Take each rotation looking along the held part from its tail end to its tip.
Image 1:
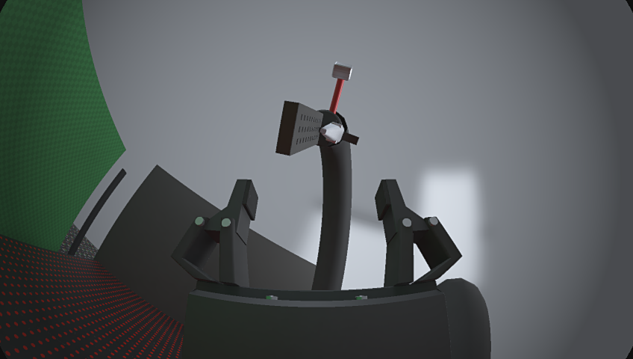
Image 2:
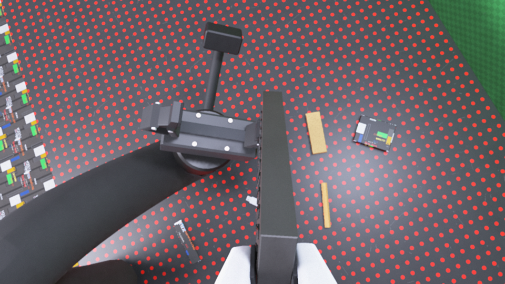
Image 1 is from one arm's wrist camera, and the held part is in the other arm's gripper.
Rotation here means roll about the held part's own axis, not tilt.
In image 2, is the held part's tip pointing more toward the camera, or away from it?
Away
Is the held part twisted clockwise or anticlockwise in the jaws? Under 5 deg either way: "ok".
Clockwise
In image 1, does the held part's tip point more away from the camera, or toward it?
Toward
